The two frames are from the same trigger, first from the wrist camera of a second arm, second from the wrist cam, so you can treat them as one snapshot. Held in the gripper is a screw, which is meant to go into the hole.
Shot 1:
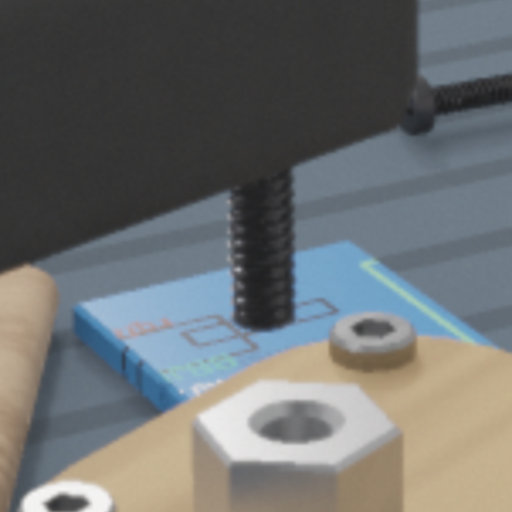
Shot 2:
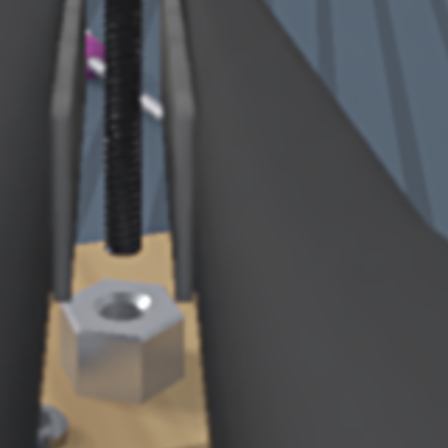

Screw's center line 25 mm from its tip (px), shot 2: (123, 6)
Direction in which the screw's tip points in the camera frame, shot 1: [0.00, 0.93, 0.36]
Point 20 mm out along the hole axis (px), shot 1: (291, 113)
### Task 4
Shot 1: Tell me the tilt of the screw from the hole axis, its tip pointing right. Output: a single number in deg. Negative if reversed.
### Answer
0
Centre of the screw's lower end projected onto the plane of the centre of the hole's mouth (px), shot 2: (123, 317)
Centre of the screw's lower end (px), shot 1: (263, 319)
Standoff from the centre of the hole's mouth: 7.5 mm
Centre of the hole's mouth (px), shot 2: (122, 306)
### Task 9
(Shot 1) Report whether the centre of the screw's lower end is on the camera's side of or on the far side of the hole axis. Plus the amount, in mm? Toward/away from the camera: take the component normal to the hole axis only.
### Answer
Camera's side, 1.4 mm
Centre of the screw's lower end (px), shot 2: (123, 249)
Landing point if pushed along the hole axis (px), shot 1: (266, 432)
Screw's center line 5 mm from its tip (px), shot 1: (262, 242)
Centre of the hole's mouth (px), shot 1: (296, 421)
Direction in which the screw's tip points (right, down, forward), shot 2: [0.00, 0.97, 0.25]
